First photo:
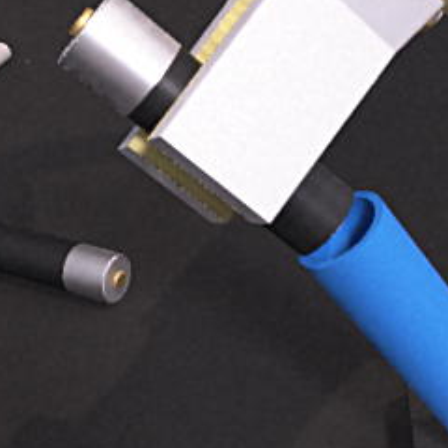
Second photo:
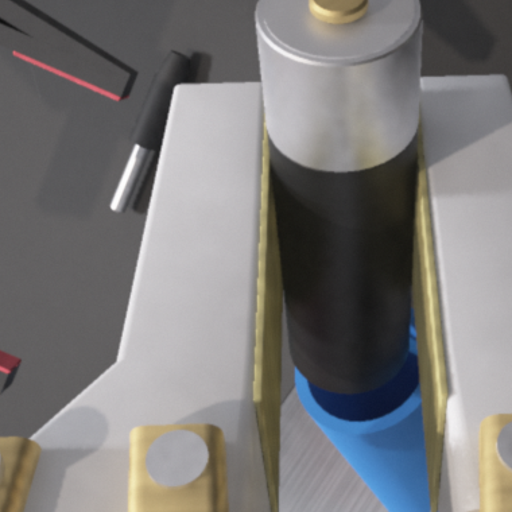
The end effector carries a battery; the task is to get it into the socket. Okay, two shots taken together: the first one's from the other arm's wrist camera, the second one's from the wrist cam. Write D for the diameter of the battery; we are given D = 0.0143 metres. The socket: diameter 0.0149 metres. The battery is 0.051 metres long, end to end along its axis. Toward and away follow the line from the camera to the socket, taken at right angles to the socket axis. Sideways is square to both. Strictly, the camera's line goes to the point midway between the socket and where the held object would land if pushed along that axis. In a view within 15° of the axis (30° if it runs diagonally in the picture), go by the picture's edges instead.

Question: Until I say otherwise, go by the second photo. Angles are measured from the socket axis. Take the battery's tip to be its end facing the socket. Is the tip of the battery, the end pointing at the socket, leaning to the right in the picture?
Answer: No

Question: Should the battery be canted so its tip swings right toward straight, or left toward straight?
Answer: Right

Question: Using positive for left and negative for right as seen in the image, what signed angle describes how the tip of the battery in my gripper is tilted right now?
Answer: 17°

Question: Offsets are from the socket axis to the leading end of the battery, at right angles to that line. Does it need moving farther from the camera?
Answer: No.
